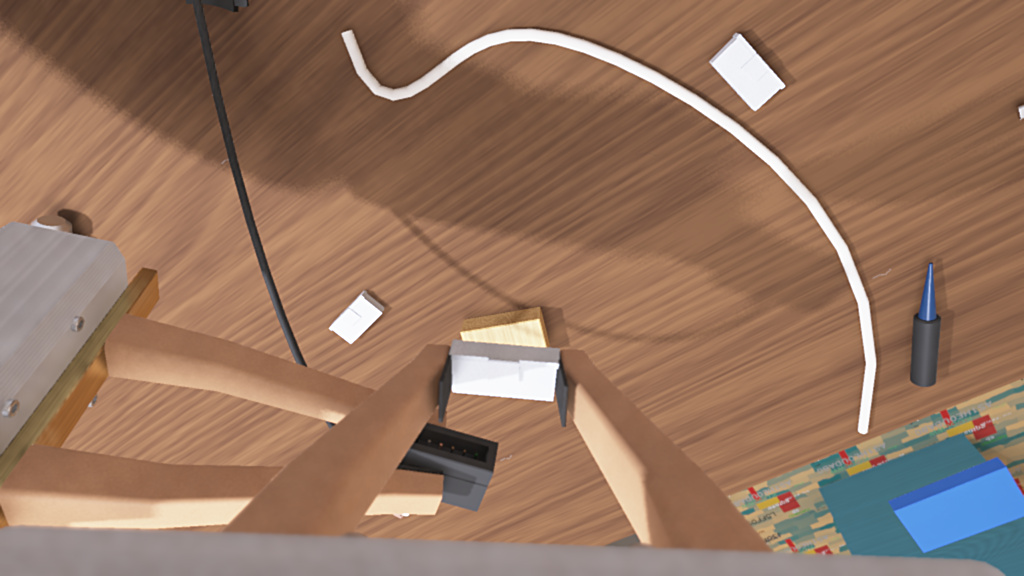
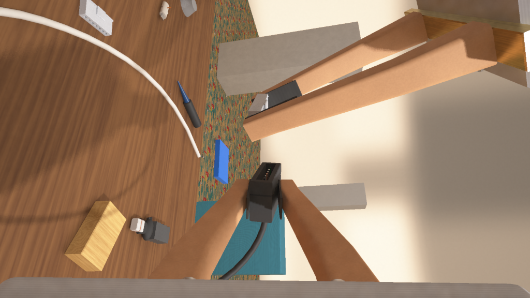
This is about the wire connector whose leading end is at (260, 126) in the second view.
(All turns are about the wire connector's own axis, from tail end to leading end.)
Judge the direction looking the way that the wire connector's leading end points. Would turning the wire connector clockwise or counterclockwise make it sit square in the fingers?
Counterclockwise

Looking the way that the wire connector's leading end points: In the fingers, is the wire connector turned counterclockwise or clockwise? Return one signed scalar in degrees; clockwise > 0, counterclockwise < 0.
4
